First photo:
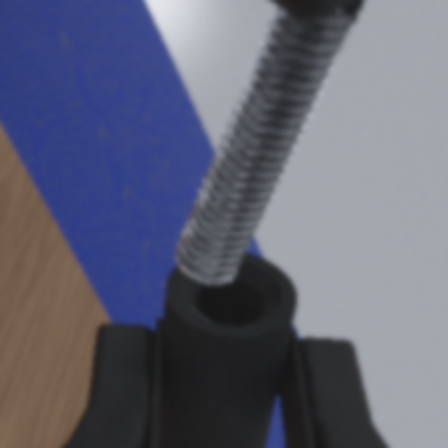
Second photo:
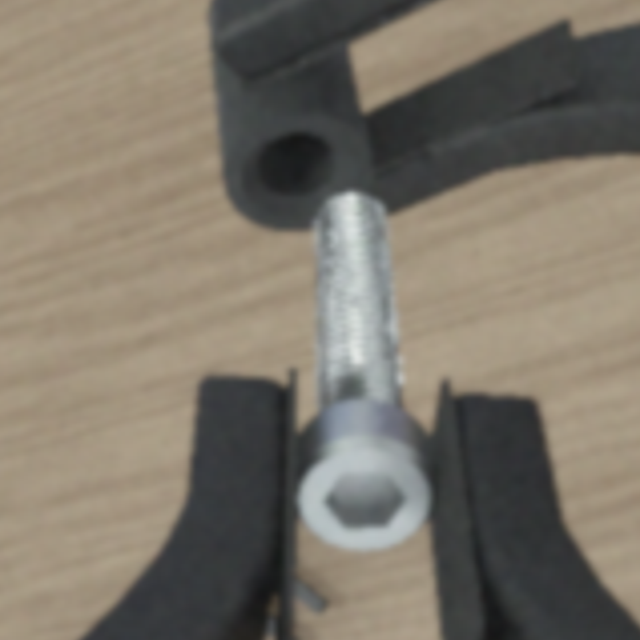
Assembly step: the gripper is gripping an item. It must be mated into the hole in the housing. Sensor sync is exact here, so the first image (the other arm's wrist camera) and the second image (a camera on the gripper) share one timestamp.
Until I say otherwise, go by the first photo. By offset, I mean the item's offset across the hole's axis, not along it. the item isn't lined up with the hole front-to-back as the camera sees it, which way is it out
forward, toward the camera
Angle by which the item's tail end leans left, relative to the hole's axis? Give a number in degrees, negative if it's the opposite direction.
-12.7
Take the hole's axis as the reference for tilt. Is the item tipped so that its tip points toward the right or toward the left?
Its tip points toward the left.
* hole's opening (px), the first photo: (231, 291)
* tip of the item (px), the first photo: (204, 263)
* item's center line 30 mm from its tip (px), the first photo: (300, 46)
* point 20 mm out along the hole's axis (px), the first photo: (252, 159)
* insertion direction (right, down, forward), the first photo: [-0.02, 0.71, 0.70]
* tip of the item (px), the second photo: (351, 223)
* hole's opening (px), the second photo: (297, 175)
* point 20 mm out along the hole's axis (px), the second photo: (315, 295)
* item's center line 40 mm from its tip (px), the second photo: (361, 440)
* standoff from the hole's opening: 7 mm
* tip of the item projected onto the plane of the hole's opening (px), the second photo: (344, 183)
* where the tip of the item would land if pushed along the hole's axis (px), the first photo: (198, 307)
